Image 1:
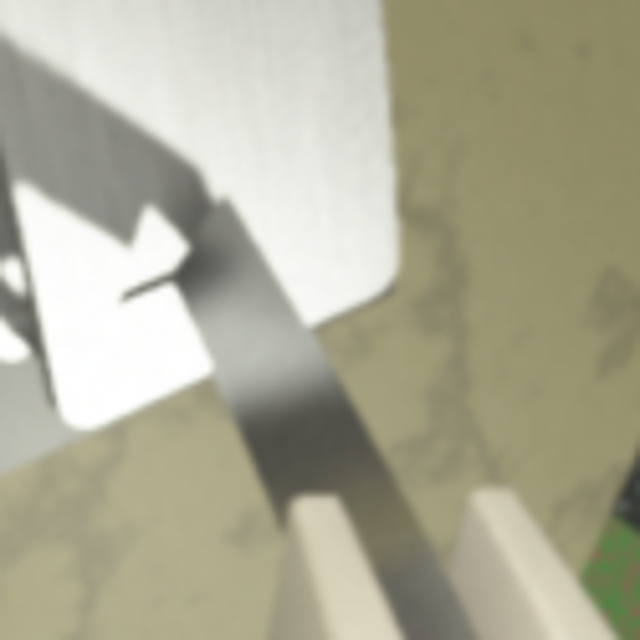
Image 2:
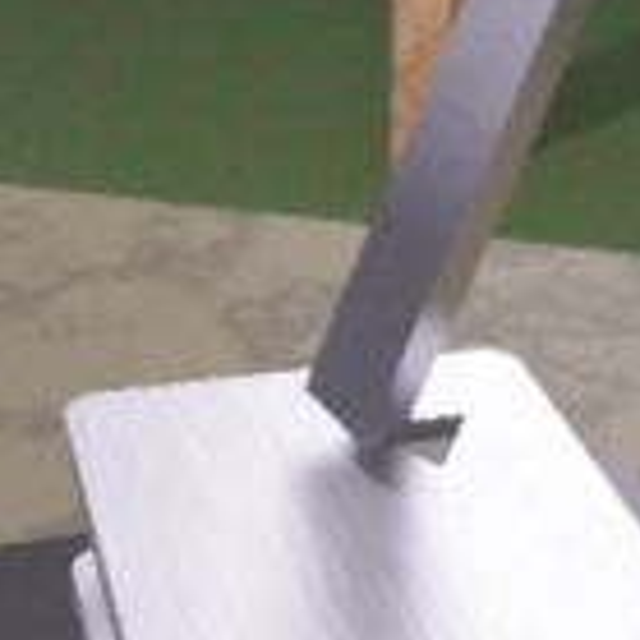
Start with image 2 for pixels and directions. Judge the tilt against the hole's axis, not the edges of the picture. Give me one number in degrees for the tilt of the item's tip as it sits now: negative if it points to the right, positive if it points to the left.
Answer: +20°

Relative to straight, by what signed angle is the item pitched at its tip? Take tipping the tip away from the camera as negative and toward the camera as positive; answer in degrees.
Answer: +5°

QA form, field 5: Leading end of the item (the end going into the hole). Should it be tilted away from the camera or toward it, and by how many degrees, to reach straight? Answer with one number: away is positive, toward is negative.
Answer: 5°

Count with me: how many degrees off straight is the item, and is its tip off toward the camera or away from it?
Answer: 5 degrees, toward the camera.

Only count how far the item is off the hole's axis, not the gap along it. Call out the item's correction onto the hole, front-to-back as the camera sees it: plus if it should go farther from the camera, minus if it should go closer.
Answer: +1.7 mm

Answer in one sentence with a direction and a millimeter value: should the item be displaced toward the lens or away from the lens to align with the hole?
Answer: It should be displaced 1.7 mm away from the lens.

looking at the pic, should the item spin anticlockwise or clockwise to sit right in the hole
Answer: anticlockwise

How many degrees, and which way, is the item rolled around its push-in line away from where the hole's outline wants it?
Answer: 11° clockwise.

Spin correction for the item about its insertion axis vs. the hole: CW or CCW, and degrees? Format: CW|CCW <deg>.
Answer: CCW 11

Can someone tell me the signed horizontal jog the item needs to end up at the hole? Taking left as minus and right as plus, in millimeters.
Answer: +6.8 mm

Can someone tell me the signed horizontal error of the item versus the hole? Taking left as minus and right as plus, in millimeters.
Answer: -6.8 mm

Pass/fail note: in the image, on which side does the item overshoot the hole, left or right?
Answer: Left
